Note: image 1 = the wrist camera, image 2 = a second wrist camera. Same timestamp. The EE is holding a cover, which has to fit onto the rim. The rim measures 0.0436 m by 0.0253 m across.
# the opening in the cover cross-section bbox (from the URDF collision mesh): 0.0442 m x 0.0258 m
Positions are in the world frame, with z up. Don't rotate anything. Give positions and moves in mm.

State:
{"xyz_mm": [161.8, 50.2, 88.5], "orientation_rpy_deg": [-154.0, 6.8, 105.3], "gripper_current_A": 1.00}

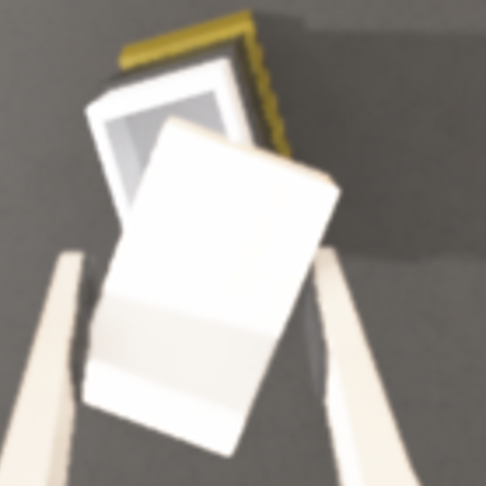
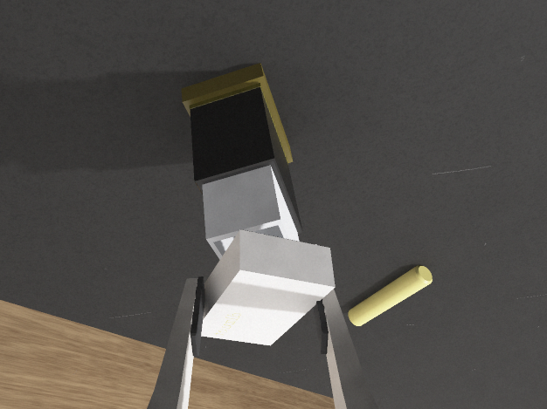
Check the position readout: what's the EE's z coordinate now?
88.5
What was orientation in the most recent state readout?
[-154.0, 6.8, 105.3]
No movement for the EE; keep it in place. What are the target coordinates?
[161.8, 50.2, 88.5]
